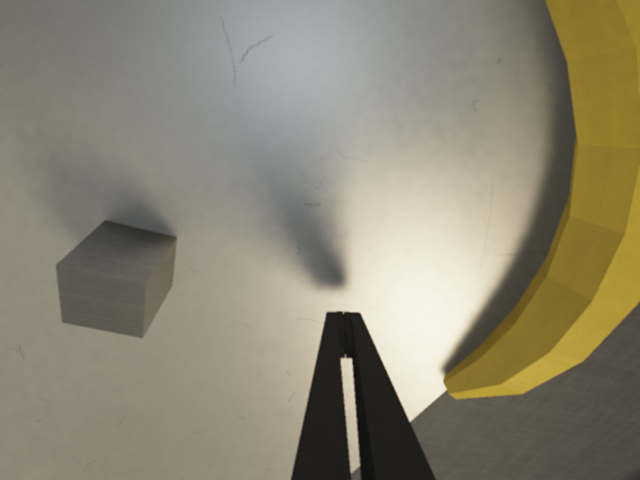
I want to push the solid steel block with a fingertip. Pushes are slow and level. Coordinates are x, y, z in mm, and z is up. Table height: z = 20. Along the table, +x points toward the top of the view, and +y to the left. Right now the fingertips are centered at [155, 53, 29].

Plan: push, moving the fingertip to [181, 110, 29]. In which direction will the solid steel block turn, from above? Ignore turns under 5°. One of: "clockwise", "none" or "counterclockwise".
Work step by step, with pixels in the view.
The push goes from [342, 317] to [157, 255].
In the view, it goes mostly left.
The center of mass is at [123, 277]. Projected to the push's height, it's at [128, 269].
The push's line passes above the center of mass.
Pushing left, above the center of mass, turns it counterclockwise.
Answer: counterclockwise
